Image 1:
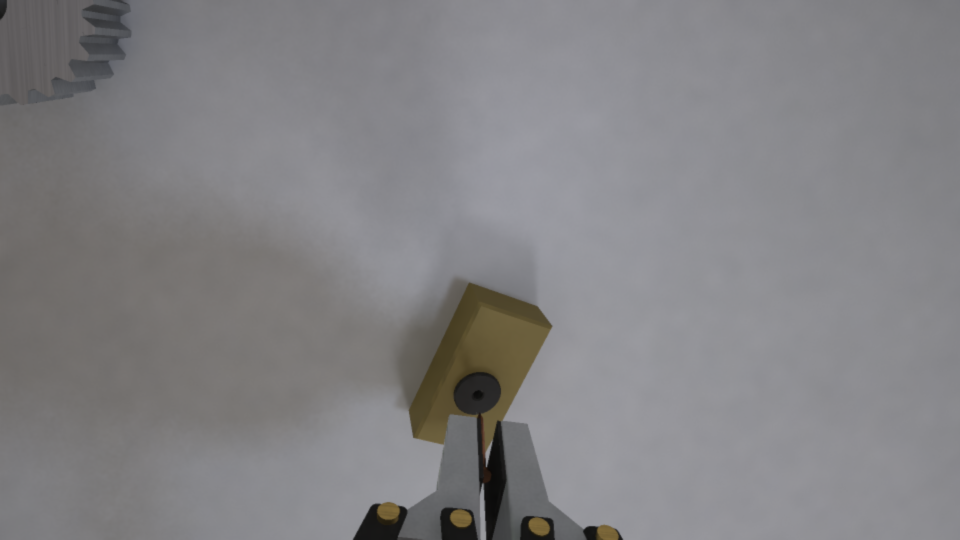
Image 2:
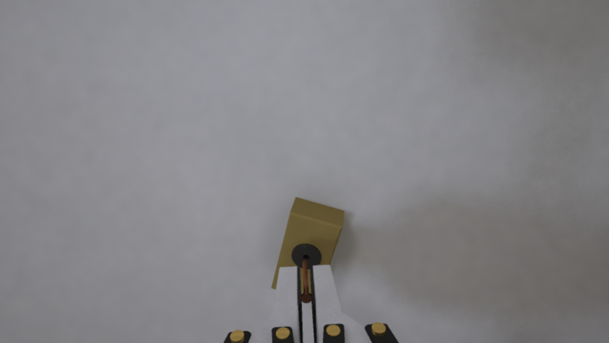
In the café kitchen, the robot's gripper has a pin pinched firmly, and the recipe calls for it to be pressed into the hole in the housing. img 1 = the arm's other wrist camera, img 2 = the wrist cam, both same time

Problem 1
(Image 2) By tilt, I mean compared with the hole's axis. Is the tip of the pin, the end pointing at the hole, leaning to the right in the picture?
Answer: No

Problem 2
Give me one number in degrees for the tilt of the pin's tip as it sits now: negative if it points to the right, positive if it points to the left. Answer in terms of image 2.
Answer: +10°

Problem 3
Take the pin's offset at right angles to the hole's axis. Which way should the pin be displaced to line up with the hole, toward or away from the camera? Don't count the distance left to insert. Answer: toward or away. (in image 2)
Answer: away

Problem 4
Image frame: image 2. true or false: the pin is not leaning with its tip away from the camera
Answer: false

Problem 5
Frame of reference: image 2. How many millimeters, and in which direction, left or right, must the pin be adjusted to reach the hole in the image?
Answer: 0.7 mm, right

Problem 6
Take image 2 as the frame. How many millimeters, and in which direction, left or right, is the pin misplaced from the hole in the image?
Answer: 0.7 mm, left
